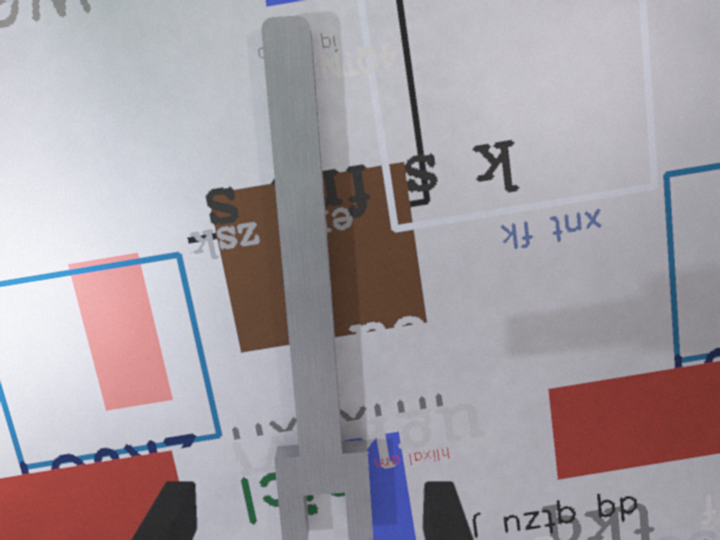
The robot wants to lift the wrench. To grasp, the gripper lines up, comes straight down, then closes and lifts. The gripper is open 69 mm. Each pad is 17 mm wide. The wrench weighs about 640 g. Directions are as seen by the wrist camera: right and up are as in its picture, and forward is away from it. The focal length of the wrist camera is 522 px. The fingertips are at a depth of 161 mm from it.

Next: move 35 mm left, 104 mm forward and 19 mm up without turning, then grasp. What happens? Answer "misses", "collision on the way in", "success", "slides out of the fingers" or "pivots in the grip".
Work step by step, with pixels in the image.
Open fingertips: (191, 373) and (328, 374)
Their height above the table: 7 mm
Way in: a finger hits the wrench at (331, 364).
Answer: collision on the way in

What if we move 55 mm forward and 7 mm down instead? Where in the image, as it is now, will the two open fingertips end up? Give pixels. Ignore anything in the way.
(239, 461) and (406, 461)

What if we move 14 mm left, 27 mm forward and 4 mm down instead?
(182, 481) and (374, 481)

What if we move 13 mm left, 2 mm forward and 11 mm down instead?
(159, 535) and (380, 535)

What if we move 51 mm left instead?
(31, 503) and (257, 503)

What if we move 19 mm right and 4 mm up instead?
(261, 491) and (484, 491)

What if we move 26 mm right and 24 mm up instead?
(281, 426) and (504, 427)

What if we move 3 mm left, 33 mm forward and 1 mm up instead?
(217, 461) and (403, 461)
